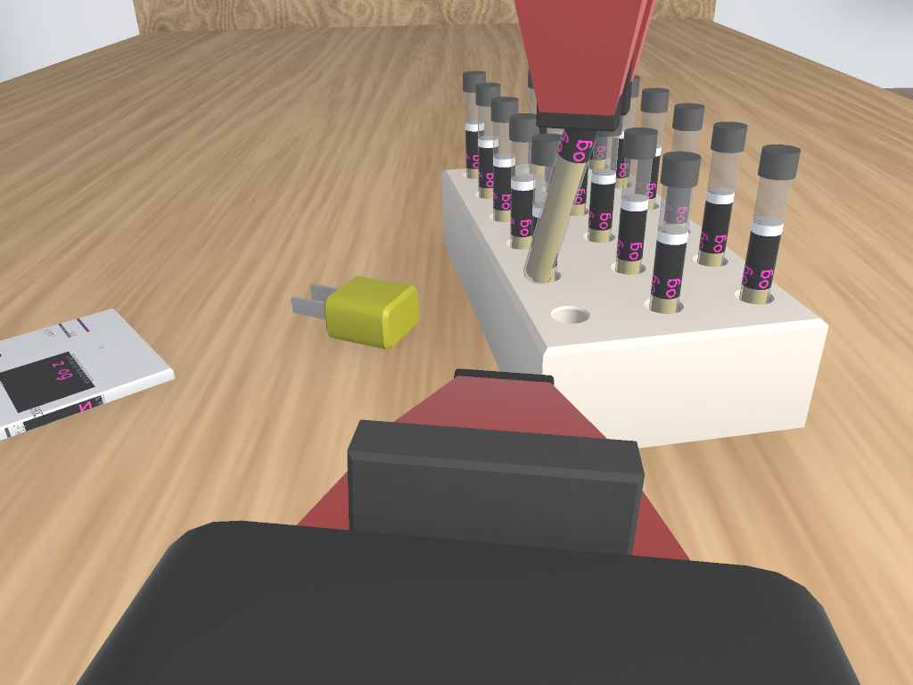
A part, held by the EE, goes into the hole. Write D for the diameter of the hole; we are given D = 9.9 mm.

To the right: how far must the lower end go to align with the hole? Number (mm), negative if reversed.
9.9
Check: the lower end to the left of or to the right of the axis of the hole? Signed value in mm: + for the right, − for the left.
-9.9
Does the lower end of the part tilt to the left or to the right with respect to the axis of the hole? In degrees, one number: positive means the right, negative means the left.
-12
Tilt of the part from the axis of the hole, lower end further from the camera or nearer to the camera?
further
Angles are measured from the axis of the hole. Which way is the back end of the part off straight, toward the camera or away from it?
Toward the camera, by 14°.
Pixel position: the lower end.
[536, 275]
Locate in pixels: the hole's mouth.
[570, 314]
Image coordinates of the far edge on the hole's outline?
[570, 306]
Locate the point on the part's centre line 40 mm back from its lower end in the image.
[575, 149]
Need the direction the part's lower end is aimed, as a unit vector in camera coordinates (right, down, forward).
[-0.16, 0.71, 0.69]
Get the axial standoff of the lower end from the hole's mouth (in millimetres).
11.7 mm
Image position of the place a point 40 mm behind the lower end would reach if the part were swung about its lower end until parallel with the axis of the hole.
[541, 131]
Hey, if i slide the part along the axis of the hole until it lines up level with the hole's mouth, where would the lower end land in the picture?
[535, 313]
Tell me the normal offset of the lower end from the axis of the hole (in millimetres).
9.9 mm
